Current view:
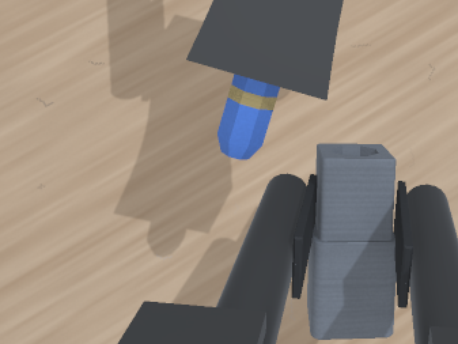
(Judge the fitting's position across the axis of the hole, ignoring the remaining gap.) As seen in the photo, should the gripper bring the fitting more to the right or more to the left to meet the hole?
It should bring it more to the right.
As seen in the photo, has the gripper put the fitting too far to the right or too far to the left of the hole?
It has put it too far to the left.
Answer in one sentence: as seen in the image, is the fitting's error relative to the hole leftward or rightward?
Its error is leftward.
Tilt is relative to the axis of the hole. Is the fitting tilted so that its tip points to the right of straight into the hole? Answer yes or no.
no
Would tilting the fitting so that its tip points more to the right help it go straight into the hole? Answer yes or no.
yes
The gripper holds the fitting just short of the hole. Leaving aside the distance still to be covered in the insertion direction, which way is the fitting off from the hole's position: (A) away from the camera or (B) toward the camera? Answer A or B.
B
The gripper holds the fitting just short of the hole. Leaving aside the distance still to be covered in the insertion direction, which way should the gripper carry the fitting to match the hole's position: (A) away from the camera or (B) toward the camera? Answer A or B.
A
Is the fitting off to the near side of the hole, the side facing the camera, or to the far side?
near
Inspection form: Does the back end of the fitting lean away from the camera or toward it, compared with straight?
The back end leans 5° toward the camera.
